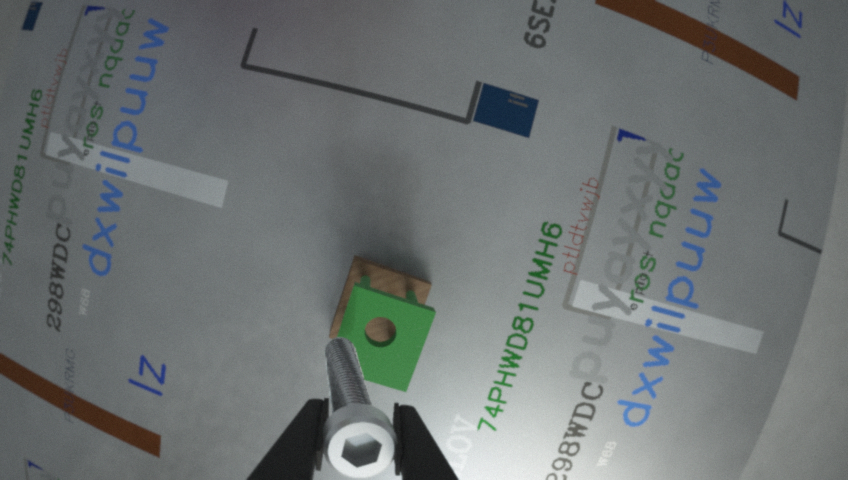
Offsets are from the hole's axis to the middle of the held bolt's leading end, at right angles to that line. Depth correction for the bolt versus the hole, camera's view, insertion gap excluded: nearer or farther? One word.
nearer

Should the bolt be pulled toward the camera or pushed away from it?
pulled

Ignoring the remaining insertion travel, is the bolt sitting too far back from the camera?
Yes.

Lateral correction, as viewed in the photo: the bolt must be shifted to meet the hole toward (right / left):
Right

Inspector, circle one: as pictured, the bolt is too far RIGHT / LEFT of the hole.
Left

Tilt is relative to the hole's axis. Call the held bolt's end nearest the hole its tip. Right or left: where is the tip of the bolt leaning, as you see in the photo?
left
